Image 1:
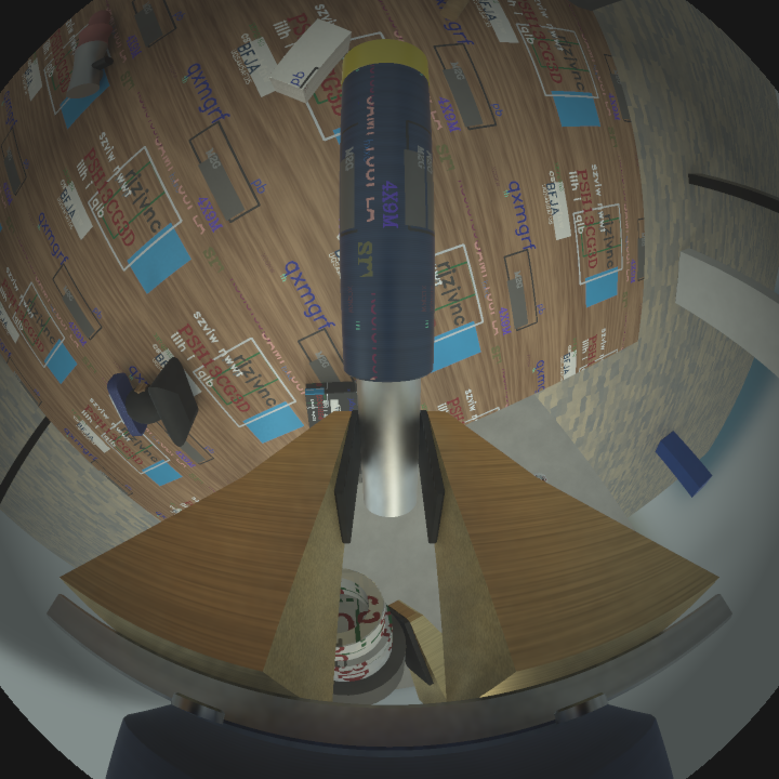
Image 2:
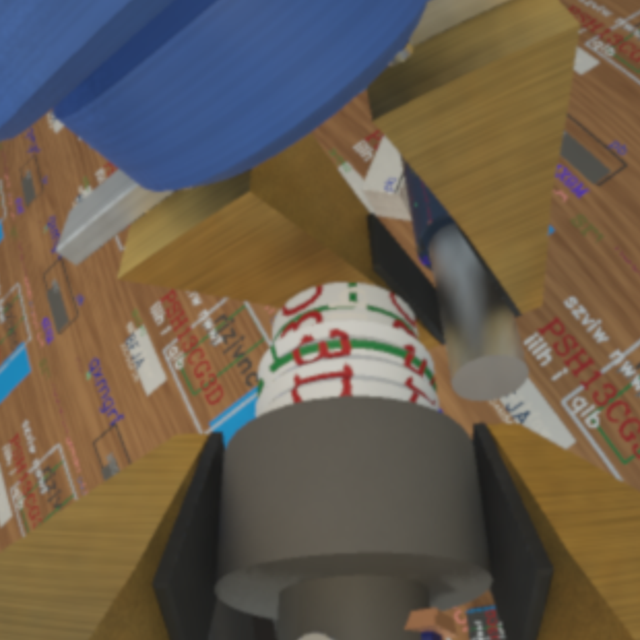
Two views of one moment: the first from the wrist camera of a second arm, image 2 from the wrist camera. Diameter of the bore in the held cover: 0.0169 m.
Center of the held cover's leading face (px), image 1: (333, 604)
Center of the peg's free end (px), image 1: (390, 499)
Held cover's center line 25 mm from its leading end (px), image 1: (345, 643)
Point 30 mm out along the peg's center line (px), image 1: (391, 559)
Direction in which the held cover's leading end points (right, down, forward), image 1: [-0.01, -0.95, -0.33]
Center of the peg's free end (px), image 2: (490, 379)
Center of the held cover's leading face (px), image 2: (344, 332)
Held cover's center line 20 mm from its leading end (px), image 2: (348, 436)
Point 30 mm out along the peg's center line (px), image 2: (515, 512)
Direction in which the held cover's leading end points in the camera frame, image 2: [-0.03, -0.82, 0.57]
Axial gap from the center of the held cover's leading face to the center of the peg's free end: 5.6 mm
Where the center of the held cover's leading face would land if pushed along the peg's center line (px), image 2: (344, 308)
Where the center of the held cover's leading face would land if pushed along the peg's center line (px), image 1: (330, 592)
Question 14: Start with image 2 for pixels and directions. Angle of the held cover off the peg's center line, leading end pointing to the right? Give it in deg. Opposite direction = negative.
0
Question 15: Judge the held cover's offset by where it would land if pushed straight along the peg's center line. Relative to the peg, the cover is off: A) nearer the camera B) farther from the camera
A
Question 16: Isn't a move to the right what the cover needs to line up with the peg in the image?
Yes
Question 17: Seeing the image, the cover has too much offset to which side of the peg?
The left
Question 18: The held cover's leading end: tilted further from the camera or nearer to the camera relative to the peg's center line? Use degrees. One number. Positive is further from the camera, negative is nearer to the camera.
0
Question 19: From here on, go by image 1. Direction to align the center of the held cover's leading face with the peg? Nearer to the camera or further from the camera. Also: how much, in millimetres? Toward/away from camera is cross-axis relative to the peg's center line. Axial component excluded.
33.1 mm further
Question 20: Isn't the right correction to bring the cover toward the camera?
No
